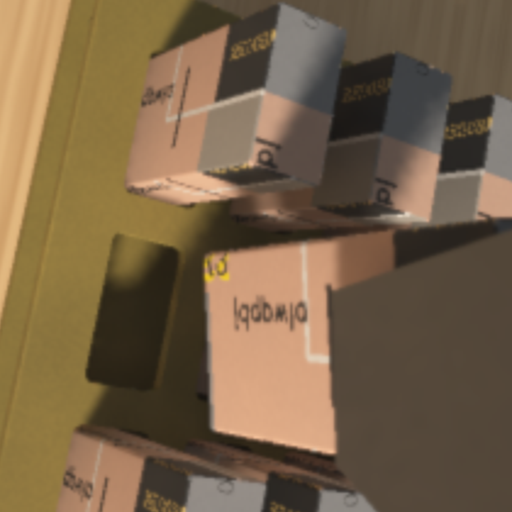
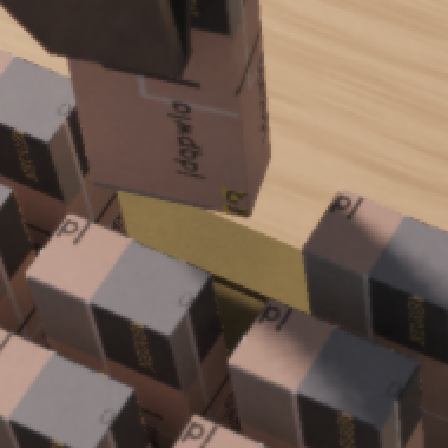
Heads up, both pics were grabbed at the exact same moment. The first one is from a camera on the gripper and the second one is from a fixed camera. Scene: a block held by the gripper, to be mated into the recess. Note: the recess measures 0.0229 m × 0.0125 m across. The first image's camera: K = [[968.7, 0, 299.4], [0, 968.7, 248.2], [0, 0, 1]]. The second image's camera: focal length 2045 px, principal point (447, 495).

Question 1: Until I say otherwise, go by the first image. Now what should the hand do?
Tilt the block's tail end 3° down in the image, pivoting on its leading end. Twist it 13° clockwise, as seen from its tail end. Shift the block 2 mm up in the image. Then guide it straight in.
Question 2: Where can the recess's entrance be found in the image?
(137, 312)
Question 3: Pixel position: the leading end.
(245, 338)
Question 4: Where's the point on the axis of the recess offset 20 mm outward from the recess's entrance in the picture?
(197, 318)
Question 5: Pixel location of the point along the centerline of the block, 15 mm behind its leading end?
(314, 341)
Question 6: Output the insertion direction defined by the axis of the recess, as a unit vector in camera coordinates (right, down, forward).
[-0.55, 0.02, 0.84]
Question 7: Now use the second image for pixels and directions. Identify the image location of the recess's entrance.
(223, 319)
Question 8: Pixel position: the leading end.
(182, 169)
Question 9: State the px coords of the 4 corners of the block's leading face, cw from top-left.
(116, 120), (272, 153), (250, 220), (91, 186)
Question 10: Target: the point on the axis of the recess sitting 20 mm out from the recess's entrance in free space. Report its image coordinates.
(207, 238)
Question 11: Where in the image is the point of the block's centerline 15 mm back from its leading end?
(172, 97)
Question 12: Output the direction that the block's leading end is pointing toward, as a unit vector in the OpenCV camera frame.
[-0.03, 0.45, 0.89]
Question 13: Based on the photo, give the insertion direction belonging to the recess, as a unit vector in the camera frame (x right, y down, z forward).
[0.01, 0.47, 0.88]
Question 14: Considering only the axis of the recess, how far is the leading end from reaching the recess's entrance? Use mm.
34 mm
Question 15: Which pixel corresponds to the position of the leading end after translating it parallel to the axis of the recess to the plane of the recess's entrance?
(211, 313)
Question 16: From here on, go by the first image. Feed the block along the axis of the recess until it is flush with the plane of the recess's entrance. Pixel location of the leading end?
(133, 325)
